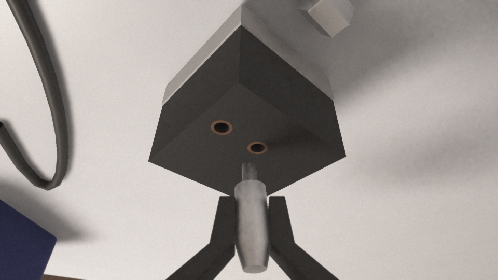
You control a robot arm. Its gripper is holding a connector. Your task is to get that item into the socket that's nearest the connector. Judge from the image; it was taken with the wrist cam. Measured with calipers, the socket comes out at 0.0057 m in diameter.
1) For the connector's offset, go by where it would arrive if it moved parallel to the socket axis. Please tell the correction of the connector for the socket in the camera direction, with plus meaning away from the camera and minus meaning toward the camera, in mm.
-1 mm

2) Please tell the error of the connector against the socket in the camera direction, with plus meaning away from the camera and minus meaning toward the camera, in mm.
+1 mm

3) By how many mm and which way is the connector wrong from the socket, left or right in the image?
3 mm left

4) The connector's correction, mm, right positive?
3 mm

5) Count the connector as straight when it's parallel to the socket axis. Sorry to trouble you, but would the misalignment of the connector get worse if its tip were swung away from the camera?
Yes

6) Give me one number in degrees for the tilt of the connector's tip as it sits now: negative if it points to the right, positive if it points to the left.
+3°

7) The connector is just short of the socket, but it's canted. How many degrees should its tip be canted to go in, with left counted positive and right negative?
-3°

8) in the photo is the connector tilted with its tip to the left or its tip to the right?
left
